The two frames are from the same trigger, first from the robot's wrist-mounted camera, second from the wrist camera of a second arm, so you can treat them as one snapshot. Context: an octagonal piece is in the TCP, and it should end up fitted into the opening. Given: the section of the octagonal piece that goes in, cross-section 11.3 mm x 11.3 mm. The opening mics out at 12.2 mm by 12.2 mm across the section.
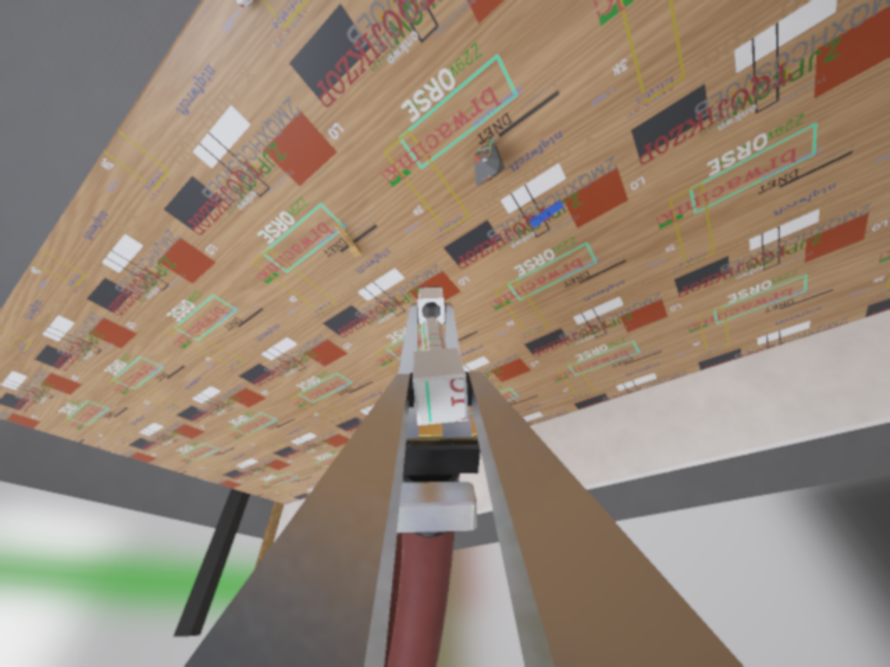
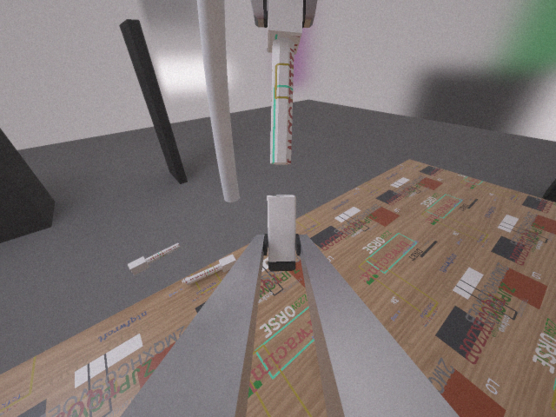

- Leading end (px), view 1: (431, 327)
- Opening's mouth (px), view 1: (431, 311)
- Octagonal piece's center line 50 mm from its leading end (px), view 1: (435, 357)
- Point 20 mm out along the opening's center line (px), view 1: (431, 319)
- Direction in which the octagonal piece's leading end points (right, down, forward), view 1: [-0.07, -0.29, 0.96]
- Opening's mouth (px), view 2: (280, 195)
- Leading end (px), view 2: (280, 163)
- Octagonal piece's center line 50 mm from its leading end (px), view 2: (282, 70)
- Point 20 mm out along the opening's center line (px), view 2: (280, 161)
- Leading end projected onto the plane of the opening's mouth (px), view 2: (280, 196)
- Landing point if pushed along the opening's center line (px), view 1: (431, 318)
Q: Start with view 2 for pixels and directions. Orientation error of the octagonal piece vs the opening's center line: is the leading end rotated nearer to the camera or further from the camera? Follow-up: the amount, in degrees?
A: Nearer, 1°
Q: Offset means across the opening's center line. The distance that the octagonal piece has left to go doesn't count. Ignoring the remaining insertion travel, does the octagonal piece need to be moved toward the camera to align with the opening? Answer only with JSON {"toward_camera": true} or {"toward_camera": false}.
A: {"toward_camera": false}
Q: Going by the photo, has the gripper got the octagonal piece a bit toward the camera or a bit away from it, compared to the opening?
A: A bit toward the camera, 4.8 mm.
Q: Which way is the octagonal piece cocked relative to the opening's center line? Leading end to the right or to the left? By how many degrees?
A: Left, 2°
